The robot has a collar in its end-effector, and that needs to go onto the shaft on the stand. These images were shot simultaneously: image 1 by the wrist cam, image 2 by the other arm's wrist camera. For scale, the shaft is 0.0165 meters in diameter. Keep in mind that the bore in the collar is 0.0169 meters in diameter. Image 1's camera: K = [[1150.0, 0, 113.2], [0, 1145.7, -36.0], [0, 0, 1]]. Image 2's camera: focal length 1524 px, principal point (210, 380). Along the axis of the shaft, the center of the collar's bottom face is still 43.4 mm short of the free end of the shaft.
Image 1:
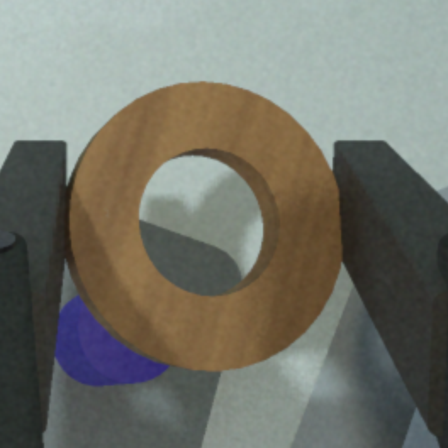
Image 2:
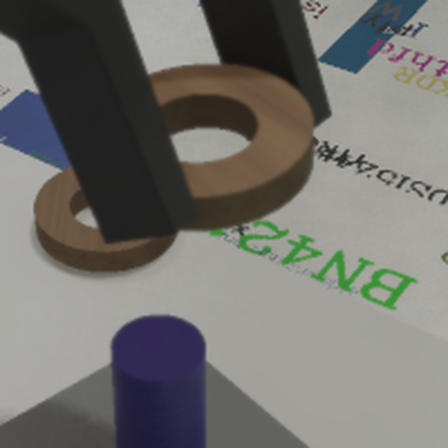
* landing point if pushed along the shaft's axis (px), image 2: (202, 367)
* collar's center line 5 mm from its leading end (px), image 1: (206, 221)
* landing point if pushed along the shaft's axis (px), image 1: (132, 264)
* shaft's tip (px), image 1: (131, 326)
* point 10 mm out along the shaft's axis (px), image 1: (143, 322)

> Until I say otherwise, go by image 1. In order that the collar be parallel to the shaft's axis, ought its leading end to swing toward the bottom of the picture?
yes

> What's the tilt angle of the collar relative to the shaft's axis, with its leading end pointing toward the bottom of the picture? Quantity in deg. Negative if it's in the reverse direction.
-3

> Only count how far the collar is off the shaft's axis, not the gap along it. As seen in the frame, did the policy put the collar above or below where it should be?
Above
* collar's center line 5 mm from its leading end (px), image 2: (201, 134)
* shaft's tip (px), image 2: (158, 347)
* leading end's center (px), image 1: (196, 225)
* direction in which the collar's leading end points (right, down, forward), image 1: [-0.19, 0.30, 0.94]
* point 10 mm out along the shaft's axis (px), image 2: (157, 304)
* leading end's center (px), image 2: (203, 162)

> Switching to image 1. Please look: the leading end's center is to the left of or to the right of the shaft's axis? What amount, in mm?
right, 0.2 mm
